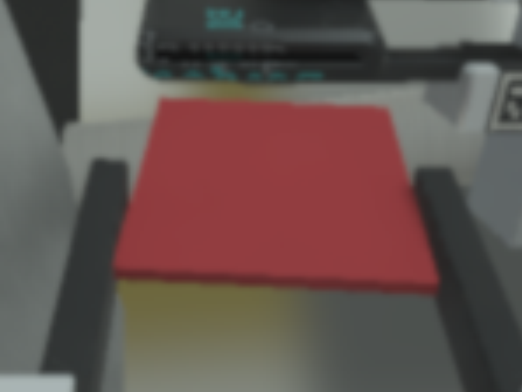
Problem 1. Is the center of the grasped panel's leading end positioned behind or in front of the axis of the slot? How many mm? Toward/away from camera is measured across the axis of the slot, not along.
1.2 mm behind

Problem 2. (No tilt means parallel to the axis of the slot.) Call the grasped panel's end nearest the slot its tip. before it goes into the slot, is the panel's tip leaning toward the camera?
no

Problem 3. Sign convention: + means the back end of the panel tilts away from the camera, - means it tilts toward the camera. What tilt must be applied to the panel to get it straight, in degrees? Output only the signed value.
+3

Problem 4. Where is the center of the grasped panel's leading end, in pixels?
(273, 106)

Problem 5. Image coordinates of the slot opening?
(258, 57)

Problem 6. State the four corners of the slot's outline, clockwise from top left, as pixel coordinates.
(153, 50), (363, 53), (362, 65), (153, 62)

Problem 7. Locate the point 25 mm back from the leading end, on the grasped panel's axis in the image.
(273, 161)

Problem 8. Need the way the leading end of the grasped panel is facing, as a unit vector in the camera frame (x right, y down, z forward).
[0.05, -0.46, 0.88]

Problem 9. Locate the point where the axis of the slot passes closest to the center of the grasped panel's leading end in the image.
(262, 102)
